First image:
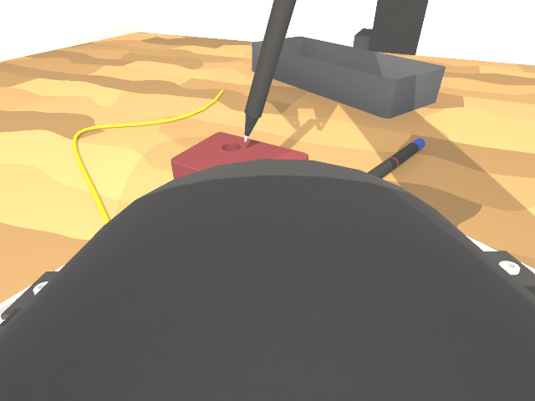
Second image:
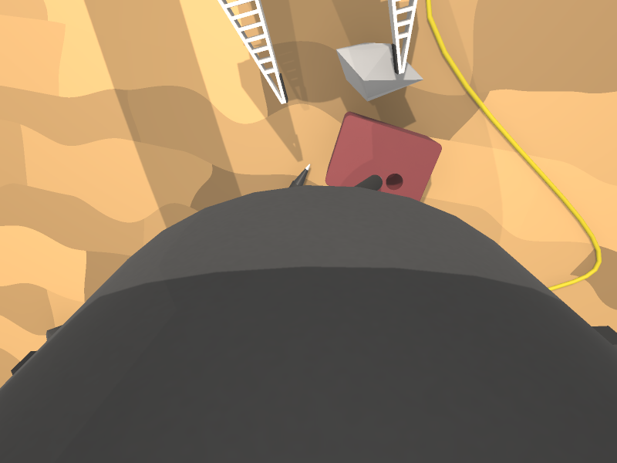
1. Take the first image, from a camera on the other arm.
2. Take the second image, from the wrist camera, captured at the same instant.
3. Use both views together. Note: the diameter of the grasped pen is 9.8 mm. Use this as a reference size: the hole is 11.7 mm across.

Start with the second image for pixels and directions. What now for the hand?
Tilt the grasped pen's tail end 17° right and 4° down in the image, pivoting on its leading end. Shift the grasped pen 1.01 cm right and 0.40 cm down in the image. Then slide it straight in.
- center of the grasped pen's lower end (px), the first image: (245, 141)
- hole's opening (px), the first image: (231, 147)
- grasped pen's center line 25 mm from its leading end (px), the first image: (255, 103)
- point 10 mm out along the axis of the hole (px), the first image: (230, 132)
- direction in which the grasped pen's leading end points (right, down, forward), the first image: [-0.28, 0.72, 0.64]
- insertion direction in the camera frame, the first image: [-0.01, 0.83, 0.56]
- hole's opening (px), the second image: (394, 181)
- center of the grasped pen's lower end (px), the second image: (380, 178)
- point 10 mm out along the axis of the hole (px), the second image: (396, 185)
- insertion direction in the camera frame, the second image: [0.09, -0.36, 0.93]
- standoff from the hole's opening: 0.68 cm
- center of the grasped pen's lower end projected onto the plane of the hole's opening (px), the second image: (380, 175)
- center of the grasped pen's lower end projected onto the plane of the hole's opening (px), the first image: (245, 151)
